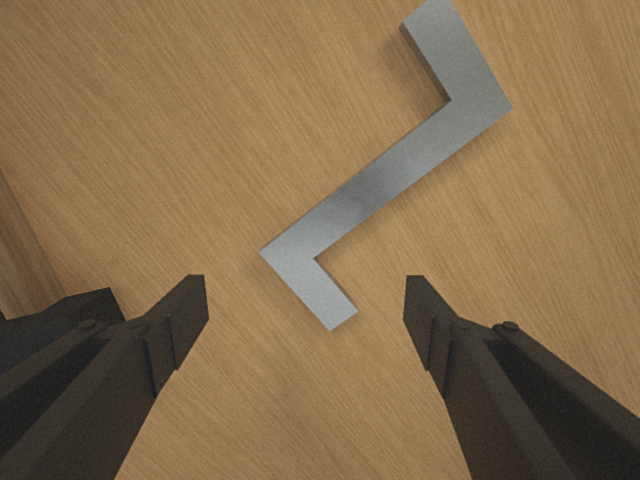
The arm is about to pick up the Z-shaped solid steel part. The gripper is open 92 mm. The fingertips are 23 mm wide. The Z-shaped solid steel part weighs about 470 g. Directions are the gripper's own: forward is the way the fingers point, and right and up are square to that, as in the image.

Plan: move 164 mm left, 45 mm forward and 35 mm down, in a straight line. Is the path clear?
No.

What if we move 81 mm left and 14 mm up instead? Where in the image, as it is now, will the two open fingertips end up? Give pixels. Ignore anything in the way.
(24, 268) and (227, 268)

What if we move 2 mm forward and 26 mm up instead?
(202, 242) and (407, 242)

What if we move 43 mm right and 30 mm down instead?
(300, 352) and (487, 352)

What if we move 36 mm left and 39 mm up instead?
(114, 215) and (328, 215)
